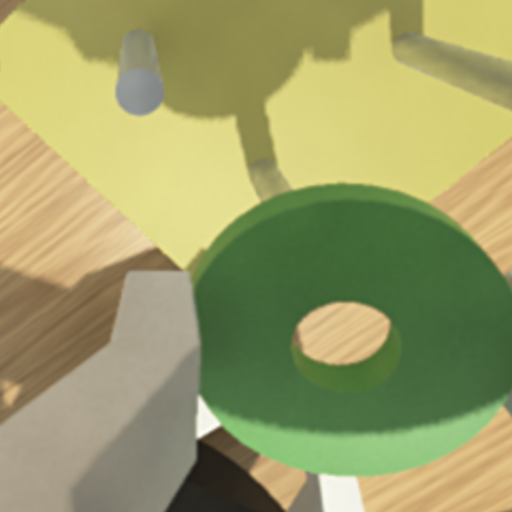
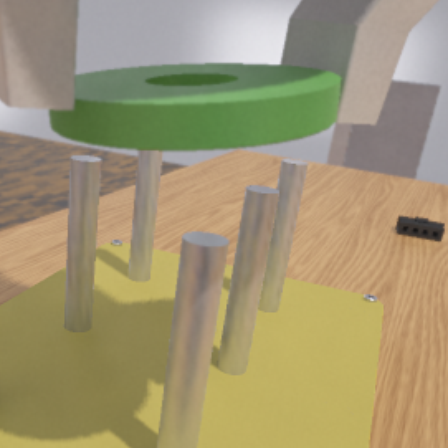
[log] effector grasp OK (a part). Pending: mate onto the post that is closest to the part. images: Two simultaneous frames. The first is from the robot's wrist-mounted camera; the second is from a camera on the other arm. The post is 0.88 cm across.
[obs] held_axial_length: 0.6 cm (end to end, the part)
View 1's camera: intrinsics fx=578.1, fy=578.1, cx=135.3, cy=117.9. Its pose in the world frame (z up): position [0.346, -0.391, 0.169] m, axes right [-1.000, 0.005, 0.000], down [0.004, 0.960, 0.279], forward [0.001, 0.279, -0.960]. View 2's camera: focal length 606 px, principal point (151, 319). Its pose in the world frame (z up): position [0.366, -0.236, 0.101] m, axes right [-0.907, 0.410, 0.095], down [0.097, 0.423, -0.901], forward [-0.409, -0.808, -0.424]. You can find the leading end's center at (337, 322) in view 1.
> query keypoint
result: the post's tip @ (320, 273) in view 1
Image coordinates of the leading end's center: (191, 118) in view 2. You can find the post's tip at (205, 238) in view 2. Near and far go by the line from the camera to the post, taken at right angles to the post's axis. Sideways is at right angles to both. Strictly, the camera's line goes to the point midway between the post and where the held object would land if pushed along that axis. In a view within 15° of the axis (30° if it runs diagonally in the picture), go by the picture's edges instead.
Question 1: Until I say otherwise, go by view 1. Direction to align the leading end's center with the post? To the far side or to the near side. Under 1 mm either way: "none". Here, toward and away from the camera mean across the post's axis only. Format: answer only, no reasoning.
far side
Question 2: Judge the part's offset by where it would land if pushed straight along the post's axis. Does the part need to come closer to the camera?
No.
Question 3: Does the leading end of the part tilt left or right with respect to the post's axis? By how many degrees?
right, 7 deg
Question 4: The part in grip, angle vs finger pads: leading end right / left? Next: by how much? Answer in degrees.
right, 8 deg
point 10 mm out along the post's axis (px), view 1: (337, 302)
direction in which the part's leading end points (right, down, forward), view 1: [0.14, -0.28, 0.95]
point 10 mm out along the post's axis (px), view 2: (213, 185)
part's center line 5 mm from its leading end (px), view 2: (191, 87)
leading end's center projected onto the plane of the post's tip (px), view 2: (177, 233)
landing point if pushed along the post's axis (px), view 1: (301, 256)
